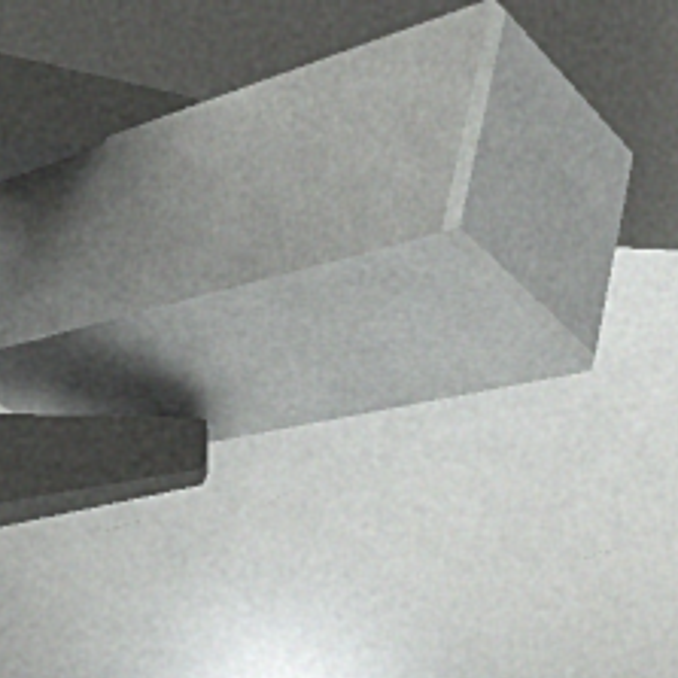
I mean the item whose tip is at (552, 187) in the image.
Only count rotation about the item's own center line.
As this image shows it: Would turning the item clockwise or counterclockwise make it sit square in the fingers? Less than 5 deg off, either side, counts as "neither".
Counterclockwise

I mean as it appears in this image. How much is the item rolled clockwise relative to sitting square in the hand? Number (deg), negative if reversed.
19
